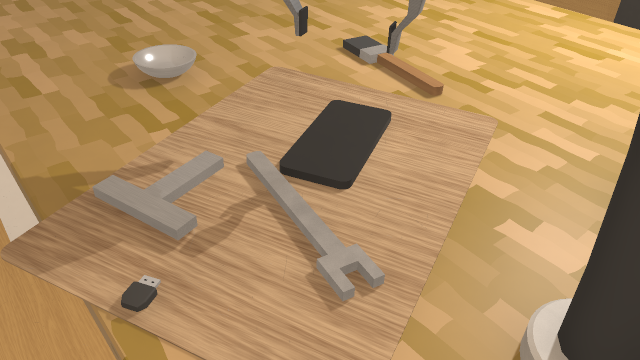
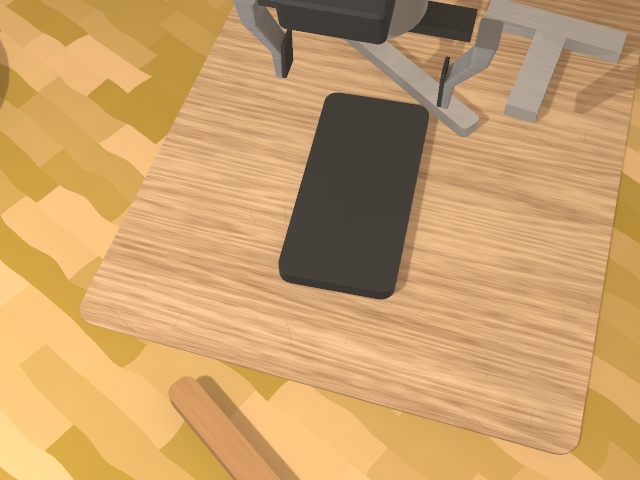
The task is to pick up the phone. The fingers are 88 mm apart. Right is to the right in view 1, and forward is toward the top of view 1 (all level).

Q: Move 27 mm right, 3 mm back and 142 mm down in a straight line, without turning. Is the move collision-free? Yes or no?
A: No
